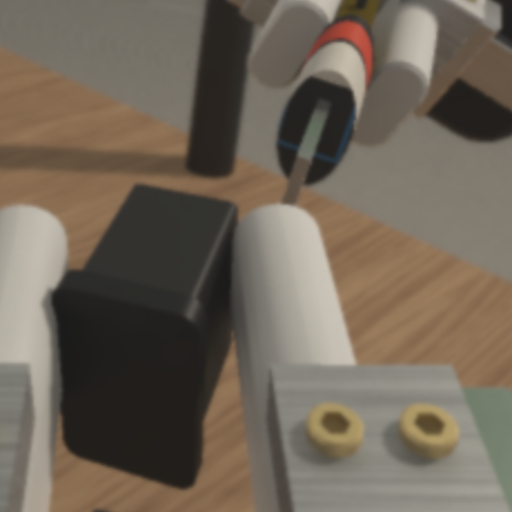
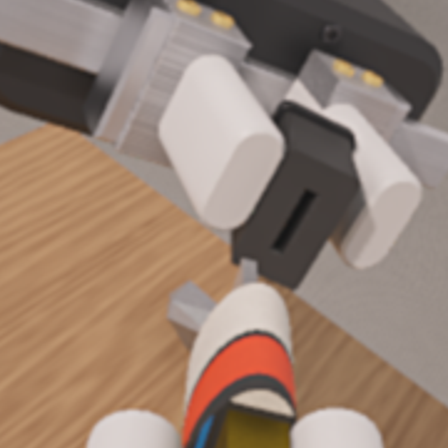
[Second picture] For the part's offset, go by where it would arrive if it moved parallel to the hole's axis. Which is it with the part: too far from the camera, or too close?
Too close to the camera, 2 mm.
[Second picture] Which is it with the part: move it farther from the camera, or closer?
Move it farther from the camera, 2 mm.
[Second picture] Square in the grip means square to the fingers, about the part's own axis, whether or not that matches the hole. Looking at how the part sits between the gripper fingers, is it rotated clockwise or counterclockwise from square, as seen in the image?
Clockwise
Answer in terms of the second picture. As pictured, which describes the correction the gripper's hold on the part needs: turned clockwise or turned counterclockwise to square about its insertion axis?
It needs to be turned counterclockwise.
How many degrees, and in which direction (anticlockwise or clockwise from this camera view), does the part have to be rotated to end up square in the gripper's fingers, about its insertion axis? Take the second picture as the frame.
16.4°, anticlockwise
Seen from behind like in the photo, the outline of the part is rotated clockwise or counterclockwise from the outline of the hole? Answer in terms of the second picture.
counterclockwise
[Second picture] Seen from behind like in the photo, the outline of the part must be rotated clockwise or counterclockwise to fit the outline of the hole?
clockwise
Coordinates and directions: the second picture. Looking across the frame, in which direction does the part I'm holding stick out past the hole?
To the left.
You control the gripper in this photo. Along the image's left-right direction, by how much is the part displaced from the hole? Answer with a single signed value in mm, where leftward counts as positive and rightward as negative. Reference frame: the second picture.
+11 mm
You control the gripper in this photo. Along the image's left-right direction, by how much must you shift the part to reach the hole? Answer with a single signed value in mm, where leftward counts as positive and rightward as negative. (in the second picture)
-11 mm
